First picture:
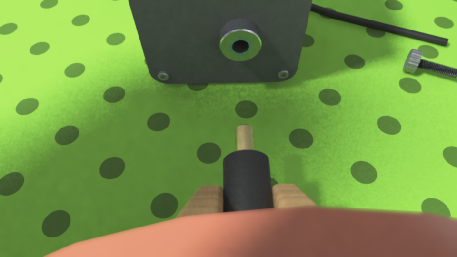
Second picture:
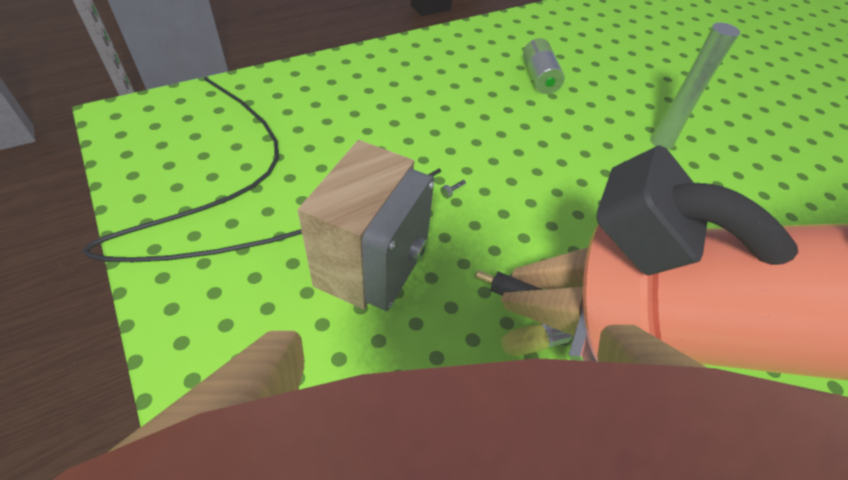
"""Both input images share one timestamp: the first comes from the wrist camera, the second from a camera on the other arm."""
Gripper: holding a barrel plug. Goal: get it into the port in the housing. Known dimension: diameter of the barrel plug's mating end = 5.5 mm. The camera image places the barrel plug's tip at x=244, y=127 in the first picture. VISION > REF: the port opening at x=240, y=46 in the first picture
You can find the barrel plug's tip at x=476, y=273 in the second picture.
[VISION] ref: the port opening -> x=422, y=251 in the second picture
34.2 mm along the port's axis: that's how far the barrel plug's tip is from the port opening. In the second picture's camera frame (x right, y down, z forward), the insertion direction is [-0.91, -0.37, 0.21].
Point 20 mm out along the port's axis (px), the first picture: x=242, y=90
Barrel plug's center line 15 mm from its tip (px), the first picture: x=246, y=174
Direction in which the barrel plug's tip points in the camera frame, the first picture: [-0.01, -0.82, 0.57]
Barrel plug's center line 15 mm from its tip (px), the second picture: x=500, y=283
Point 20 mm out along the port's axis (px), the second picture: x=453, y=264
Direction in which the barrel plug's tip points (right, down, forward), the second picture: [-0.90, -0.37, 0.21]
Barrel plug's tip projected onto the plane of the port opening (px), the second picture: x=422, y=251
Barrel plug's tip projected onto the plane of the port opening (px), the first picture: x=240, y=46
